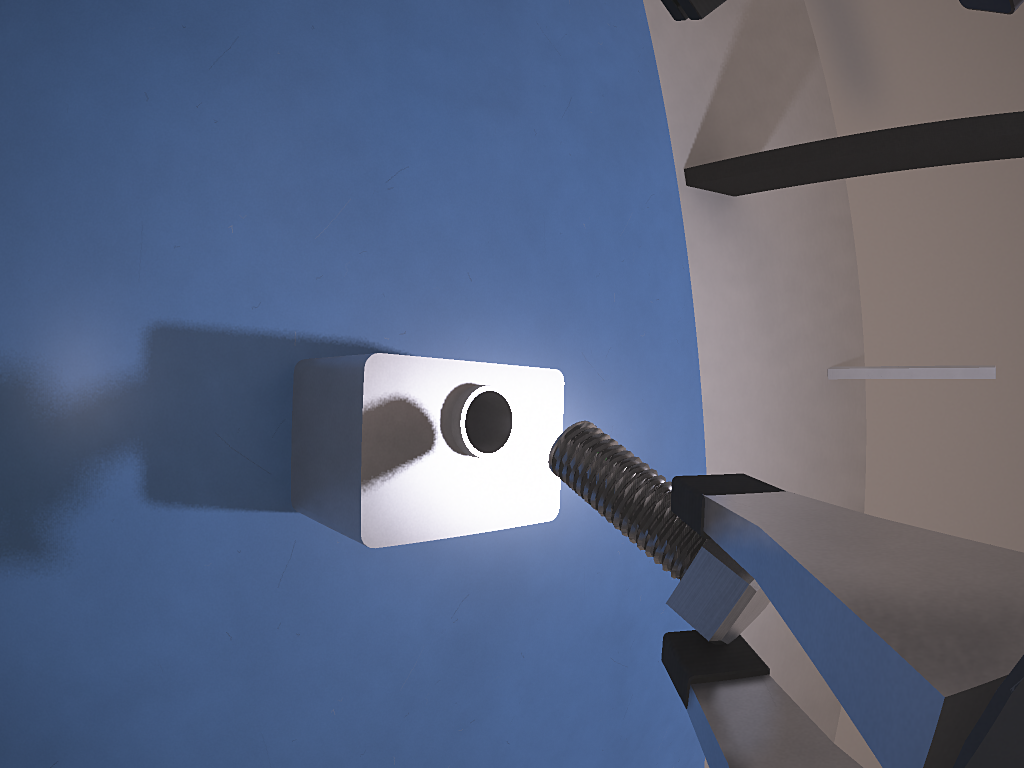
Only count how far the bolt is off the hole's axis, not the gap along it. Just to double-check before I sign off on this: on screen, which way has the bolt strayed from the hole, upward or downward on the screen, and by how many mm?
Downward, 5 mm
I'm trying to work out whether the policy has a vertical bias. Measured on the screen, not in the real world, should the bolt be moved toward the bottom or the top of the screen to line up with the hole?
Top
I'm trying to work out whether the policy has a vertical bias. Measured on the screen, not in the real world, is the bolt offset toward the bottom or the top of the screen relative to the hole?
Bottom
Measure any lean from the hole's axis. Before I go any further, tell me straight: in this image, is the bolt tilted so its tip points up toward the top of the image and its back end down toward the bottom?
Yes
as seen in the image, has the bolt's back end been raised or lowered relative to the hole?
it's been lowered.
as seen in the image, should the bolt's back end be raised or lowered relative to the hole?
it should be raised.
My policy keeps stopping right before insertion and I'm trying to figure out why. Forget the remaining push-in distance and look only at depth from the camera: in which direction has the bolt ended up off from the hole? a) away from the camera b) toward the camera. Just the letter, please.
a
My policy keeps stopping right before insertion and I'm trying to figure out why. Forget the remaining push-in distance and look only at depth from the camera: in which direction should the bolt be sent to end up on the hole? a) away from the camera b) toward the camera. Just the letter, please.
b
